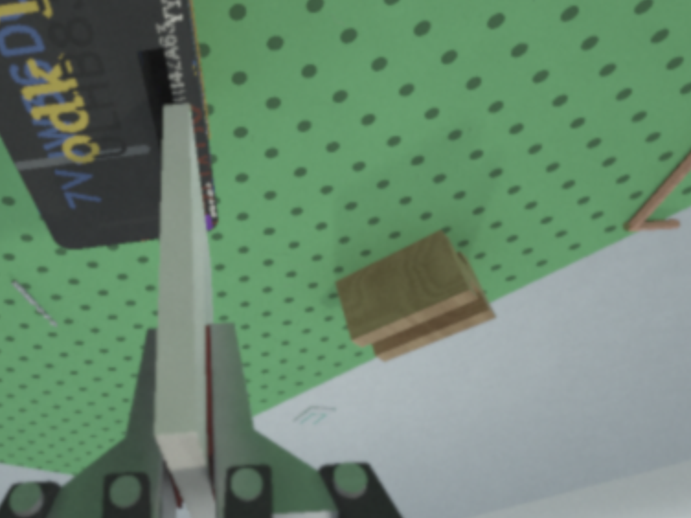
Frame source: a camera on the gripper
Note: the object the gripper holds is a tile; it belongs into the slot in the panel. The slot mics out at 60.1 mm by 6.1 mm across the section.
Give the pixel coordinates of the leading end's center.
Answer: (190, 195)

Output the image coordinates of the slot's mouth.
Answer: (171, 150)

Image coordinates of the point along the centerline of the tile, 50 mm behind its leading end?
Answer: (194, 372)

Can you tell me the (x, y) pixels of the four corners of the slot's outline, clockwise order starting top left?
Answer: (136, 51), (164, 47), (197, 222), (177, 225)

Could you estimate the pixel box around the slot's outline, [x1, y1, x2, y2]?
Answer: [136, 47, 197, 225]

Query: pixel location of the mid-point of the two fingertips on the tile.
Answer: (194, 353)

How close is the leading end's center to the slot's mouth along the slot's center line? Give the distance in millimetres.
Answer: 8 mm

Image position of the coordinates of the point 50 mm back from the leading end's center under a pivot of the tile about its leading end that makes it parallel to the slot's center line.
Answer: (203, 371)

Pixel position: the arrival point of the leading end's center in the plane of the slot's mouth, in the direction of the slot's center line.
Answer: (189, 174)

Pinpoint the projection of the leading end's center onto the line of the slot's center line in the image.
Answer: (172, 171)

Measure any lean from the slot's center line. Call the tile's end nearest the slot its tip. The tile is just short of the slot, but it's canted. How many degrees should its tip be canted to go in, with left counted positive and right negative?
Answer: +2.2°

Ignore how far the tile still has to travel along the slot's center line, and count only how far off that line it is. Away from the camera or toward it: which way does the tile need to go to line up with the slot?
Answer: toward

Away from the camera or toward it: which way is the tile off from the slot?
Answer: away

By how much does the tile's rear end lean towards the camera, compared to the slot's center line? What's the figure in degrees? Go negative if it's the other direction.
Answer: -0.2
